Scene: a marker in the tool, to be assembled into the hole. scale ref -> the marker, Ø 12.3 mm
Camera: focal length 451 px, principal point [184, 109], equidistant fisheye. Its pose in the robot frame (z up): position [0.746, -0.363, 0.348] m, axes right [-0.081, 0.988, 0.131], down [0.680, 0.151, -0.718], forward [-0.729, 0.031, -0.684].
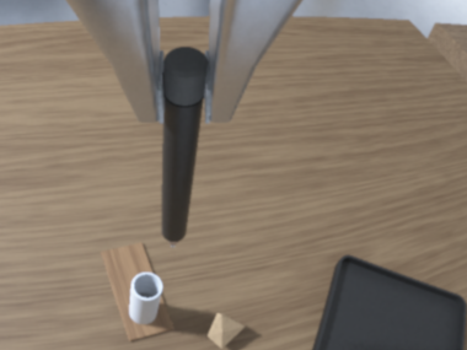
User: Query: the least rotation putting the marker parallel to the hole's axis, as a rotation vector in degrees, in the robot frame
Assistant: [-4, -8, 0]
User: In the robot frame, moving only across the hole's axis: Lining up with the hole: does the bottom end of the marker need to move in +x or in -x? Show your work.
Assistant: Move right ≈ -10.5 mm, along [0.06, 1.00, 0.00]
Move away from the camera ≈ 9.7 mm, along [-1.00, 0.06, 0.00]
x: -10.5 × 0.06 + 9.7 × -1.0 = -10.3 mm
Answer: -x
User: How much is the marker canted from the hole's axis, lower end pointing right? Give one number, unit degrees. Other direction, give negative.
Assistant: +4
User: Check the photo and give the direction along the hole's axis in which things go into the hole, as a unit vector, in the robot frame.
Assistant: [0.00, 0.00, -1.00]
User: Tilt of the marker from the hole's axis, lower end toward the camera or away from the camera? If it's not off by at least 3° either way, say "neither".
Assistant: Away
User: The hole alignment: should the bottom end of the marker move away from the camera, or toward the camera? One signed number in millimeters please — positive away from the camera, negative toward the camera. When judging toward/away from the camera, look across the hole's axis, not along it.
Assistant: +9.7
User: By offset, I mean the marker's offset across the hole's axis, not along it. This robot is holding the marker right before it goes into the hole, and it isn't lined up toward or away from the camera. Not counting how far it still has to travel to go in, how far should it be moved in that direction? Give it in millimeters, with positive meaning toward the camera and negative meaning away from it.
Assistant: -9.7 mm
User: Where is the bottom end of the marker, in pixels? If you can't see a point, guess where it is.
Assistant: [172, 246]
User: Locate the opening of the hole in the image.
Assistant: [147, 286]
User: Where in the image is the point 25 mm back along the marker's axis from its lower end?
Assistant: [174, 227]
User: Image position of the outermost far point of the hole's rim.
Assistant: [149, 274]
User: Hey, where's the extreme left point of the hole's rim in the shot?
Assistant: [133, 283]
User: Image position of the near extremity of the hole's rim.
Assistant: [144, 297]
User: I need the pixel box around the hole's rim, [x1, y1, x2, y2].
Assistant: [133, 274, 160, 298]
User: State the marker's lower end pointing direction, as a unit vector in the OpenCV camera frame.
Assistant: [-0.05, 0.63, 0.78]
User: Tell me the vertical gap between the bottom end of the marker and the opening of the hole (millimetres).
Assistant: 80.0
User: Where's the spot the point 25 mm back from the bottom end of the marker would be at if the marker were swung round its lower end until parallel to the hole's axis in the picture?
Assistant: [178, 222]
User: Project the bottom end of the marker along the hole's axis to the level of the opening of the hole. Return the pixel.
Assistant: [159, 301]
